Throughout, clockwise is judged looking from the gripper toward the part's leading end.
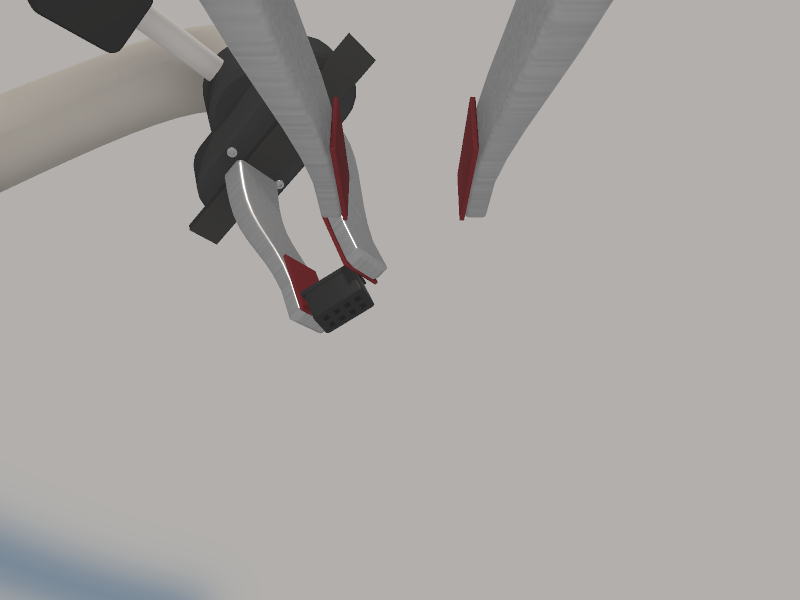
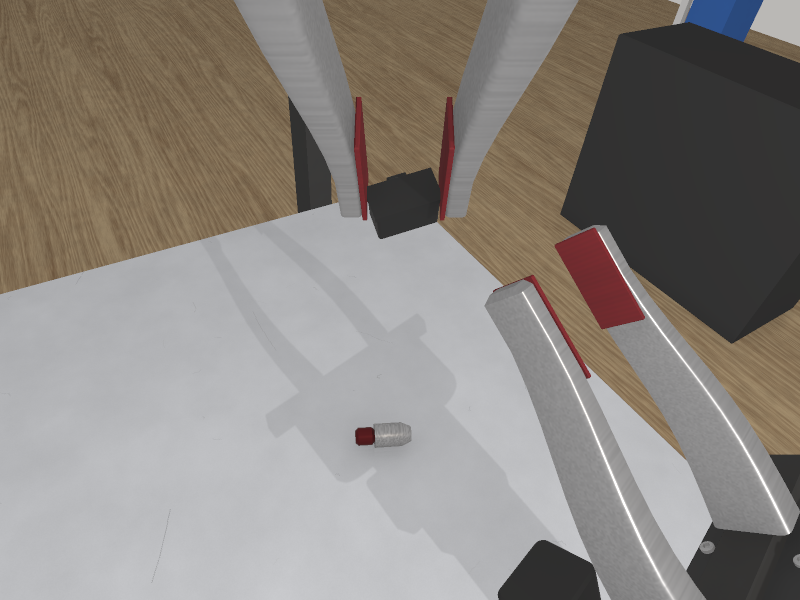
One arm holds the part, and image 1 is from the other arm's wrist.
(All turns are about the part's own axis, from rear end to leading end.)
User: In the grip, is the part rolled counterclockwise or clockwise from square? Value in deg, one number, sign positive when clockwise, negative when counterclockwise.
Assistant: -19
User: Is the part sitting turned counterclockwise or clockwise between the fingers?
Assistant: Counterclockwise
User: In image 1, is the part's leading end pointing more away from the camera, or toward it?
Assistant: Toward
